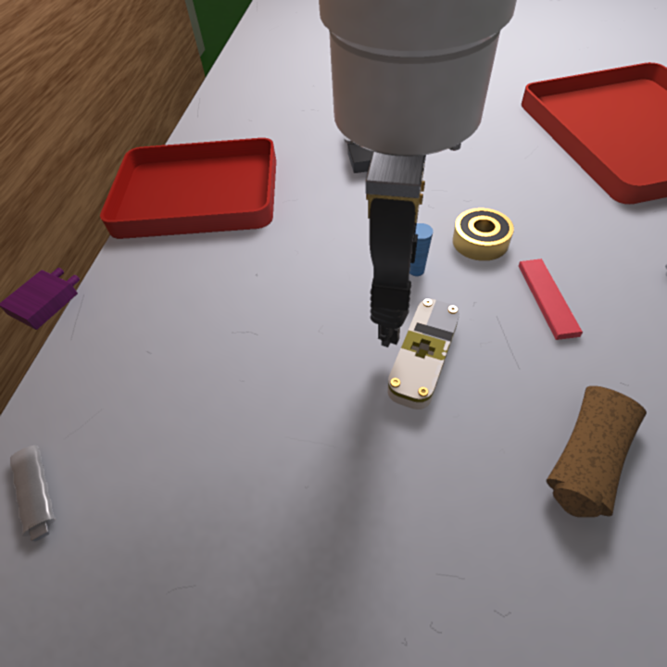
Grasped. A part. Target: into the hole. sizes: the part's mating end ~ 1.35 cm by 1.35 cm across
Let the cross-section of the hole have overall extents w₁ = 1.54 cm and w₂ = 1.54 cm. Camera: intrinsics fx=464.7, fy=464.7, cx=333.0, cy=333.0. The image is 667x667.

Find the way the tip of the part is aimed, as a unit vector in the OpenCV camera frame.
[0.06, 0.63, 0.77]
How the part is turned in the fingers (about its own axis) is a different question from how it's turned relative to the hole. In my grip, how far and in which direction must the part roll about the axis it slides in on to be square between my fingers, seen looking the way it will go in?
14° counterclockwise
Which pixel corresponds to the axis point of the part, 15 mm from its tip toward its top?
(389, 325)
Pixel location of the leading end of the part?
(388, 339)
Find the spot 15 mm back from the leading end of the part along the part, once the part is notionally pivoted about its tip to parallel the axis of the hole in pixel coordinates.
(389, 325)
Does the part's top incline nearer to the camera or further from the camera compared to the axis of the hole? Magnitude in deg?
2° further
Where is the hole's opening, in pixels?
(422, 348)
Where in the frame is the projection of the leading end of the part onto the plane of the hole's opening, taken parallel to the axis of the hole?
(388, 342)
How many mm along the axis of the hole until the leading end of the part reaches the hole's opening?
3.7 mm
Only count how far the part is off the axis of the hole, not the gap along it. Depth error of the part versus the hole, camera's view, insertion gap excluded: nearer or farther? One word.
farther
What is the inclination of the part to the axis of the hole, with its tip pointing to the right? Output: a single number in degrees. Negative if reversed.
+1
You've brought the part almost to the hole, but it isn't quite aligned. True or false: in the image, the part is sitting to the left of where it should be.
True
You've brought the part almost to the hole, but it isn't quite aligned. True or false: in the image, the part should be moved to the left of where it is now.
False
